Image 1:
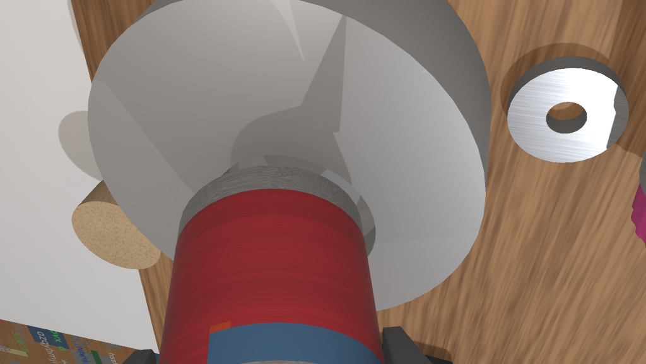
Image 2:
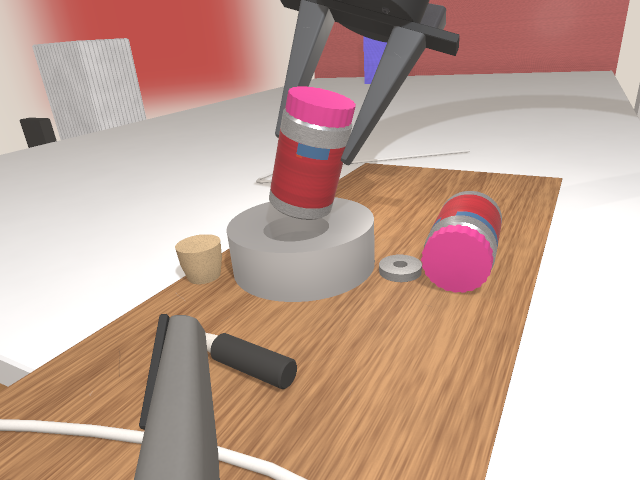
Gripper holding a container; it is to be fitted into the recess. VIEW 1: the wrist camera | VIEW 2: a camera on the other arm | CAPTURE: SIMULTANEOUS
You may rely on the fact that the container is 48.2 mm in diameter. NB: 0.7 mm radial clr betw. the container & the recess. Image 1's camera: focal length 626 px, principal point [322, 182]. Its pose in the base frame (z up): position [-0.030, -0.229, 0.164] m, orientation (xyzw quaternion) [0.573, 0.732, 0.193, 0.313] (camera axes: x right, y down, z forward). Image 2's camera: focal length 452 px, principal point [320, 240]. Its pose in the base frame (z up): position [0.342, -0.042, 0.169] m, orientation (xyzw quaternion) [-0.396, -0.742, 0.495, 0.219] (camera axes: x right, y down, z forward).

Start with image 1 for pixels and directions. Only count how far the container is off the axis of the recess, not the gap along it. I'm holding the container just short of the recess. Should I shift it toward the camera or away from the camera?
I should shift it away from the camera.
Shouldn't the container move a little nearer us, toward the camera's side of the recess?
No
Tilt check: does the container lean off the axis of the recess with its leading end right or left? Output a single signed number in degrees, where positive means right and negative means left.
-16
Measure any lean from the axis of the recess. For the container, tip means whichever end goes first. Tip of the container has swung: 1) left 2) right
1
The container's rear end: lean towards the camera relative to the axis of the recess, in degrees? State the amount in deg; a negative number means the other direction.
6
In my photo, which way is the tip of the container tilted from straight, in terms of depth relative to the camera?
Away from the camera
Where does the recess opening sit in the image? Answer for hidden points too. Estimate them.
[292, 221]
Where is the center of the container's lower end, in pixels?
[271, 230]
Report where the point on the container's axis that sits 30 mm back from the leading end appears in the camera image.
[272, 323]
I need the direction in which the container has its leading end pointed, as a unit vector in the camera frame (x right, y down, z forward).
[-0.07, -0.65, 0.75]
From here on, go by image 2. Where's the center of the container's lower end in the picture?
[300, 204]
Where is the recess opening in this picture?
[296, 227]
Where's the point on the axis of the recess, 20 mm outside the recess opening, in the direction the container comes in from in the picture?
[293, 202]
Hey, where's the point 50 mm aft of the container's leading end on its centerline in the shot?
[312, 142]
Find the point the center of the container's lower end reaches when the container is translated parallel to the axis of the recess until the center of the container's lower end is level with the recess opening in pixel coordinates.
[301, 222]
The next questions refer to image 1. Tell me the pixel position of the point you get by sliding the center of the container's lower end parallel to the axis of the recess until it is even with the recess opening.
[286, 194]
